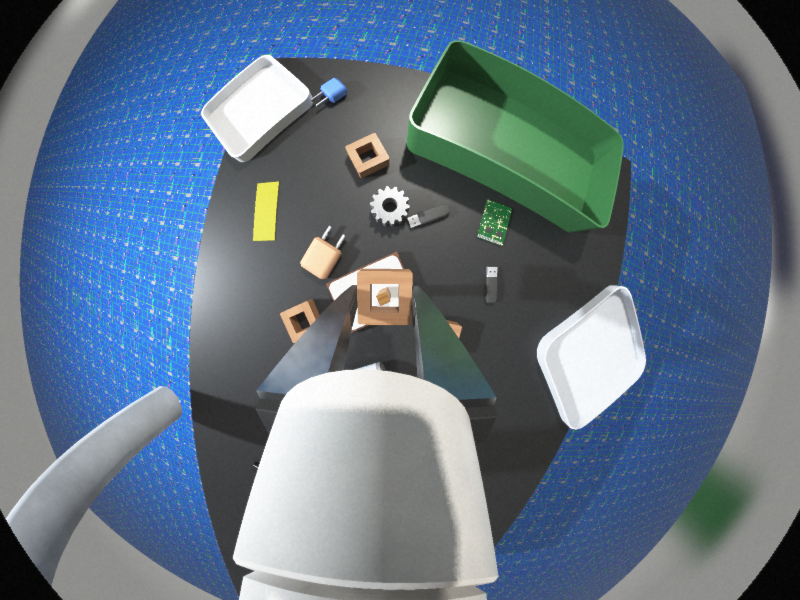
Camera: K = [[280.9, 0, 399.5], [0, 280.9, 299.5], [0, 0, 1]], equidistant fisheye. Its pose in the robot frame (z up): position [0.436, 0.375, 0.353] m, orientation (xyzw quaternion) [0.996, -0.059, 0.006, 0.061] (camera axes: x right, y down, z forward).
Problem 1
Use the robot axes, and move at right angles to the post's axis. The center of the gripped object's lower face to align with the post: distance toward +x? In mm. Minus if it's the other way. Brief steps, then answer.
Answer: Move to the right ≈ -2.9 mm, along [0.99, -0.12, 0.00]
Move toward the bottom of the picture ≈ 7.9 mm, along [-0.12, -0.99, 0.00]
x: -2.9 × 0.99 + 7.9 × -0.12 = -3.8 mm
Final answer: -3.8

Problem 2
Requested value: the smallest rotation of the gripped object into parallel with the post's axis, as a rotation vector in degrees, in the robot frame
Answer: [-4, 0, 0]

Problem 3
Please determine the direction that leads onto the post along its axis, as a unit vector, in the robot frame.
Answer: [0.00, 0.00, -1.00]

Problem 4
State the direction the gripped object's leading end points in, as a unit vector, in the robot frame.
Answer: [0.00, 0.07, -1.00]

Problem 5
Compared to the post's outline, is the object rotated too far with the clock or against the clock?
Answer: with

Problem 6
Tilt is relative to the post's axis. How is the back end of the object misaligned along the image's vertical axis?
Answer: Tilted down

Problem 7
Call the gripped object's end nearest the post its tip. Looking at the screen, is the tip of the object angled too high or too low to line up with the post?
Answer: Too high

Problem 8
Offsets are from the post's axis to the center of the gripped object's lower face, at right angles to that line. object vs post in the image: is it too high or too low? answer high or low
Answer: high

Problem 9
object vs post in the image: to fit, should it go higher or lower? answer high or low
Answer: low

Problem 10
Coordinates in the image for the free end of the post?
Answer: [383, 299]

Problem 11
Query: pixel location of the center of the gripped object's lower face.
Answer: [385, 293]

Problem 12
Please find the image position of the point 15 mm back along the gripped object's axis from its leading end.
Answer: [384, 297]

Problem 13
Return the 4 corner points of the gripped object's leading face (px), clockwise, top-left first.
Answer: [360, 268], [410, 269], [409, 317], [360, 317]

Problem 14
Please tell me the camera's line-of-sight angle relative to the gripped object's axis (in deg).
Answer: 10

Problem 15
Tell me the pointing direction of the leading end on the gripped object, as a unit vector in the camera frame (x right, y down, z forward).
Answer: [-0.02, -0.19, 0.98]

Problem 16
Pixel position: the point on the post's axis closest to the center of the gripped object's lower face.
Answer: [381, 303]

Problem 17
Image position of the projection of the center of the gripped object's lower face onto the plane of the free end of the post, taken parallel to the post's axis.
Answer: [386, 290]
